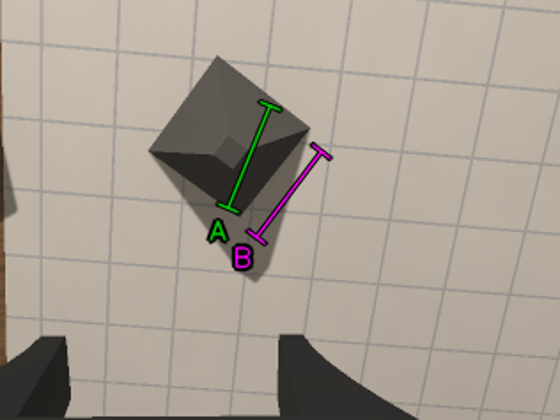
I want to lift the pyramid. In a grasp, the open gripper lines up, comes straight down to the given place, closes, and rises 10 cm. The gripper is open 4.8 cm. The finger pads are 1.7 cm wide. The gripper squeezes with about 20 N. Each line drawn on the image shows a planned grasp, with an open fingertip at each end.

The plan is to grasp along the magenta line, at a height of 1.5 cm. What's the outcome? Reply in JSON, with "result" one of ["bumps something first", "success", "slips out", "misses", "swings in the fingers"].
{"result": "misses"}
